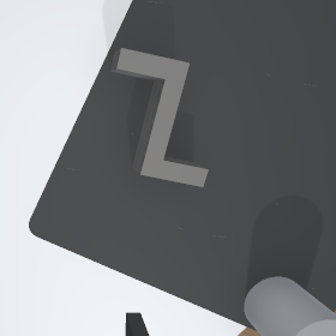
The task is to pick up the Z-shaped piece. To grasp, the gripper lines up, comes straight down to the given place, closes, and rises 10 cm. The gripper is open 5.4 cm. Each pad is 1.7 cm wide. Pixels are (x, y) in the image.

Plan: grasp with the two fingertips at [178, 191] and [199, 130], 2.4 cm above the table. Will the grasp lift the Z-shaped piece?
Yes
